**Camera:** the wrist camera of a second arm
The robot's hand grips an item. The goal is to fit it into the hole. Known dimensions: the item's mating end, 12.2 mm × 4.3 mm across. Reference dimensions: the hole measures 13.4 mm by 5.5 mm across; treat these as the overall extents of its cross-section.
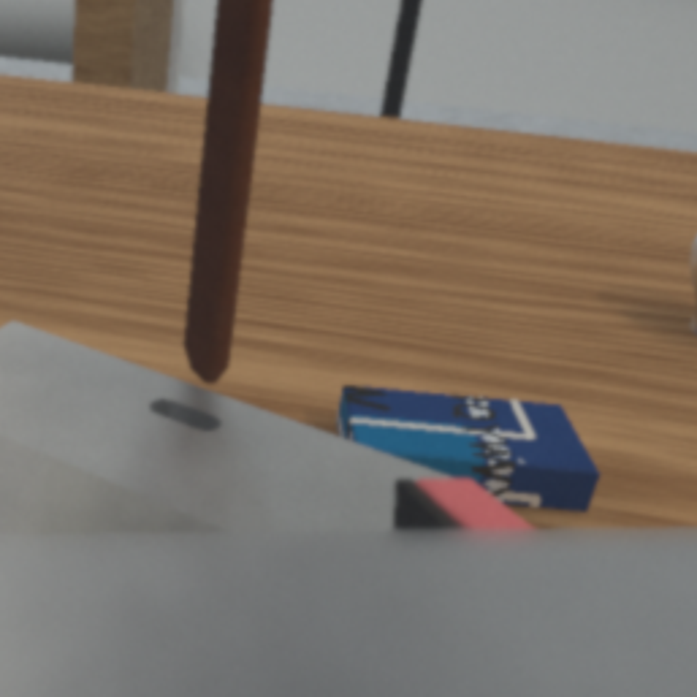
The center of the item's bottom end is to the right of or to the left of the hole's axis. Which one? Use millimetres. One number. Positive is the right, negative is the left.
2.5
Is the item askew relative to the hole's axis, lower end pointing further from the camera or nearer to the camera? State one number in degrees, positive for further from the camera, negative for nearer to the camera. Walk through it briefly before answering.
Lower end at [203, 374]
50 mm back along its center line: [234, 92]
If it were straight, that would be at [234, 92]
The difference has a component of 0.0 px further from the camera
At about 1.49 px/mm, that's 0.0 / 1.49 = 0.0 mm
Its top leans asin(0.0 / 50) = 0° that way
Answer: 0
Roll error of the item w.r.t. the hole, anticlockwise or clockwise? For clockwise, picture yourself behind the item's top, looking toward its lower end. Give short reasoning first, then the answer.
Across its lower end, its midline runs from [197, 375] to [209, 373]
Matched to the hole, that would run from [200, 377] to [207, 371]
So it's rolled about 32° clockwise
Answer: clockwise
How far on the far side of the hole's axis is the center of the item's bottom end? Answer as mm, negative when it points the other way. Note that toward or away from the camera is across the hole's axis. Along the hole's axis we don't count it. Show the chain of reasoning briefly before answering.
Lower end at [203, 374], hole at [184, 414]
Gap along the axis ≈ 1.7 mm
Pushed straight in, it lands at [202, 383]
Its miss has a component of 33.3 px further from the camera
Scale that way ≈ 2.81 px/mm
Offset = 33.3 / 2.81 = 11.9 mm
Answer: 11.9
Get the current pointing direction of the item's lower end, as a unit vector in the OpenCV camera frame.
[-0.05, 0.87, 0.49]
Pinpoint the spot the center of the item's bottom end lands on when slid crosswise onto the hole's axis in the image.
[185, 405]
